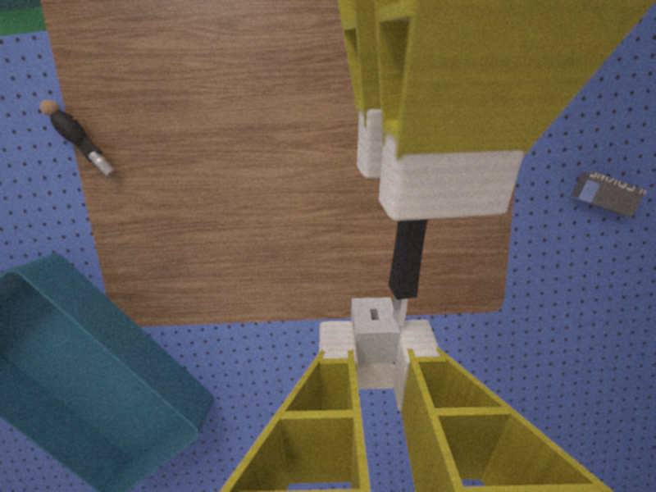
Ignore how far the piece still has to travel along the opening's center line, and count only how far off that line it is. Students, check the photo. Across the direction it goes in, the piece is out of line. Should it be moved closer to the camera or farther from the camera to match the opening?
Farther
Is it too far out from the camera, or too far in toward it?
Too far in toward the camera, 2 mm.
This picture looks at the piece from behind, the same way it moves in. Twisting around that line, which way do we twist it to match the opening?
Clockwise.
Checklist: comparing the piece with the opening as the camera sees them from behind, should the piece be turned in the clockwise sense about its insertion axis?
Yes
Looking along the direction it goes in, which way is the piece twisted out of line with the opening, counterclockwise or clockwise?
It's twisted 10° counterclockwise out of line.
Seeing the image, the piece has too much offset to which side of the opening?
The right
